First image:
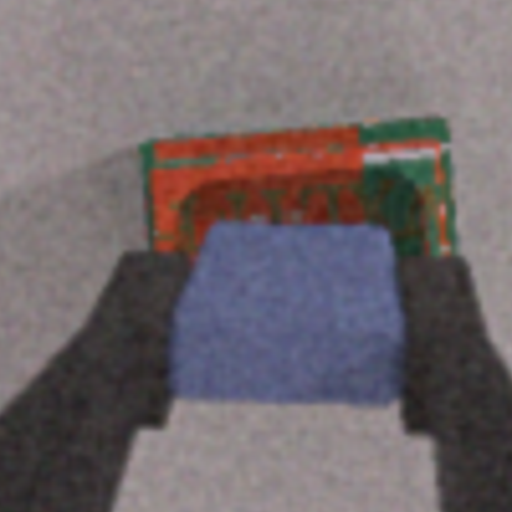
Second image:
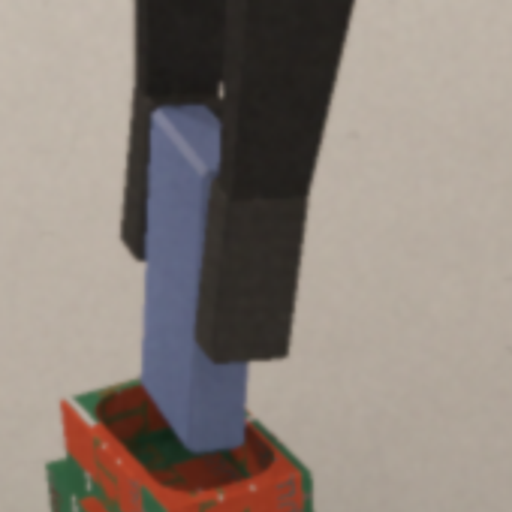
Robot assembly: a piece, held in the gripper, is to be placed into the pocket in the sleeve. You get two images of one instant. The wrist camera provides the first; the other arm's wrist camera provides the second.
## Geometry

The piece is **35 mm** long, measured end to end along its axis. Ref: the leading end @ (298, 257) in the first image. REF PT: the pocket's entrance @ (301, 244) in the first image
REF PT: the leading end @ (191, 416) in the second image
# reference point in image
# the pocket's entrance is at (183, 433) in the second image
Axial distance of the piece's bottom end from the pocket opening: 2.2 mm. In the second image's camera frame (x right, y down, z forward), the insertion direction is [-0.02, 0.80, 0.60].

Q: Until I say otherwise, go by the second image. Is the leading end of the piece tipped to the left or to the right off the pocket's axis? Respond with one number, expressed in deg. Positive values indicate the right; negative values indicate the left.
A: -7
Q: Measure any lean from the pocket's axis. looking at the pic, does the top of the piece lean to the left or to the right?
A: right
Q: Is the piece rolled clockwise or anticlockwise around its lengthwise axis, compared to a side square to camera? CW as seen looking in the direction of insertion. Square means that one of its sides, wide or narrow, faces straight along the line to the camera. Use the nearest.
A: Anticlockwise
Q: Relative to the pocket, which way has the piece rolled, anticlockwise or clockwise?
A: Clockwise
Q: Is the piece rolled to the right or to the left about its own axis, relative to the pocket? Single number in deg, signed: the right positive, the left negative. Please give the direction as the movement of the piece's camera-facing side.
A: -6
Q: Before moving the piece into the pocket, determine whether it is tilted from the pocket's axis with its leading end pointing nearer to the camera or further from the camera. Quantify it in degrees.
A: Nearer, 1°
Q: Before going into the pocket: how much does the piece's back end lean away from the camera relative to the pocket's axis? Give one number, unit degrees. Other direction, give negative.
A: 1
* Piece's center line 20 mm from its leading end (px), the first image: (291, 311)
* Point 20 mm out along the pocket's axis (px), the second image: (171, 280)
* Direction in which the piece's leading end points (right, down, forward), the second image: [-0.14, 0.81, 0.57]
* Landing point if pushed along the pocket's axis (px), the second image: (192, 432)
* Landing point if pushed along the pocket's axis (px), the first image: (298, 254)
